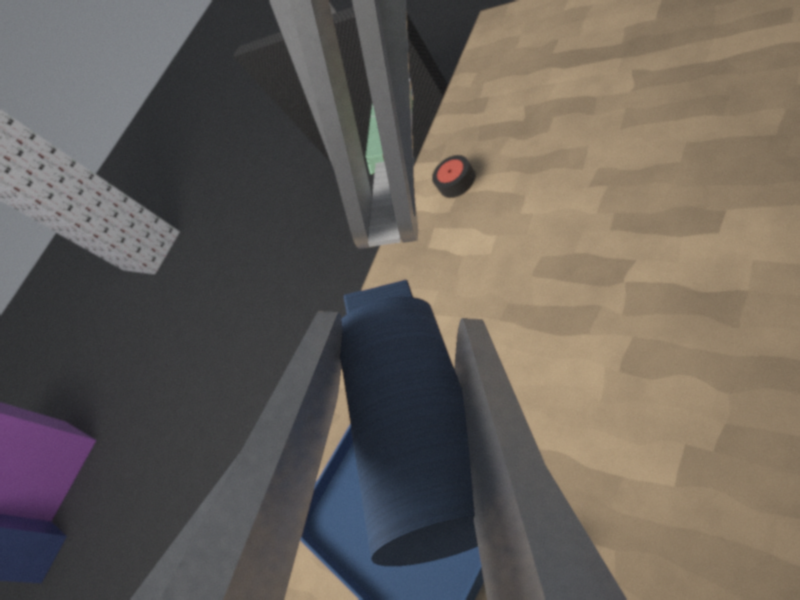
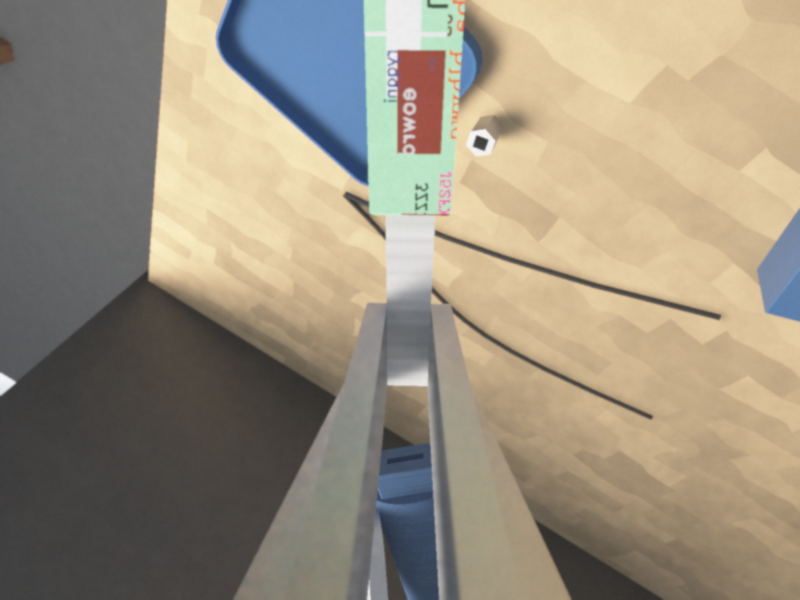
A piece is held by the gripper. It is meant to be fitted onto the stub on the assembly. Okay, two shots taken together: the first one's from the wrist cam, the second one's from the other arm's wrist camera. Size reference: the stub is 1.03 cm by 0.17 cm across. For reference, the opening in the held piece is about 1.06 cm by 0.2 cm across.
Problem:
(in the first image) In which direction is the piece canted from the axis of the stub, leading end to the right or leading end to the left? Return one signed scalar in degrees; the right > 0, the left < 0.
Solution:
-12
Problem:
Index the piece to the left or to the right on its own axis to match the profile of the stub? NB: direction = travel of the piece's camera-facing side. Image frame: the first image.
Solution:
left
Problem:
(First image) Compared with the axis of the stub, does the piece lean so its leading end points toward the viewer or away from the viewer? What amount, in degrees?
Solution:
away, 6°
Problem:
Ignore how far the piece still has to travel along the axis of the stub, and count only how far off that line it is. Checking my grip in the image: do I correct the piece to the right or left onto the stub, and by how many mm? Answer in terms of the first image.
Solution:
Right, 1 mm
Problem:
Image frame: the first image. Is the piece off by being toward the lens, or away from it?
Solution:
Toward the lens, 1 mm.
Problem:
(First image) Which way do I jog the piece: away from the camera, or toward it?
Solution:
away
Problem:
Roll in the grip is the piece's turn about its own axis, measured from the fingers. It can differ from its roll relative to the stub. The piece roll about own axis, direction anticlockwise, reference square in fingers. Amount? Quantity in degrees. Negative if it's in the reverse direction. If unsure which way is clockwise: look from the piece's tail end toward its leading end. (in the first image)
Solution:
11
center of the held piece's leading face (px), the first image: [378, 299]
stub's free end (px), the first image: [384, 242]
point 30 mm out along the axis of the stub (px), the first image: [380, 310]
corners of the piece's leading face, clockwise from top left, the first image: [343, 294], [407, 278], [412, 303], [350, 319]
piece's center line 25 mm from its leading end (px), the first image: [395, 363]
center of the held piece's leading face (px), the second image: [405, 458]
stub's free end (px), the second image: [407, 383]
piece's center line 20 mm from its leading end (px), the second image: [419, 505]
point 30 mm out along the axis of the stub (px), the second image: [405, 462]
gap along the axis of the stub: 27 mm
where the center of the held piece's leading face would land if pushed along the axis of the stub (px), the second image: [406, 387]
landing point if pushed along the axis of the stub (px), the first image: [382, 239]
